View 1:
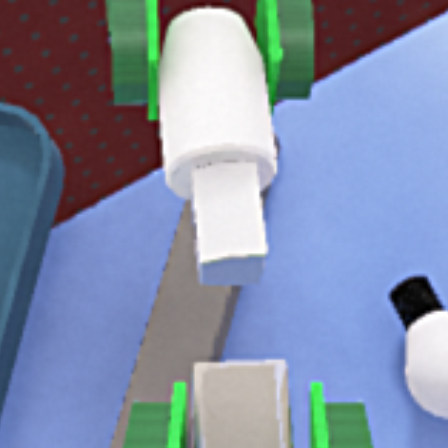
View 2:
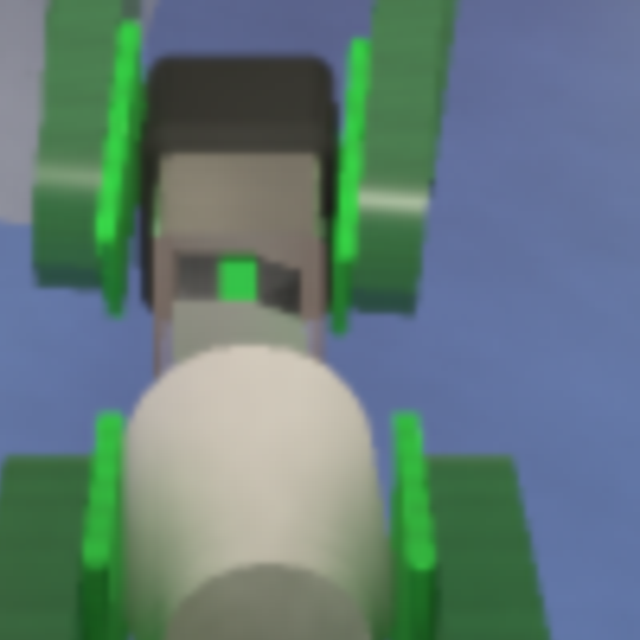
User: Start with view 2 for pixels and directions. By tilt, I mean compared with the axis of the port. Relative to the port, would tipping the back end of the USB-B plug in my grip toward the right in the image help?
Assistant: No
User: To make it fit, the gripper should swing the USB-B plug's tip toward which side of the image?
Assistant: Right
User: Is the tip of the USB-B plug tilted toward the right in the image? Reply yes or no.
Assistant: no
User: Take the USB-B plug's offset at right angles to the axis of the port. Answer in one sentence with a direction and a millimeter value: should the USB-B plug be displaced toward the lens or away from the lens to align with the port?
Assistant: It should be displaced 2.2 mm away from the lens.
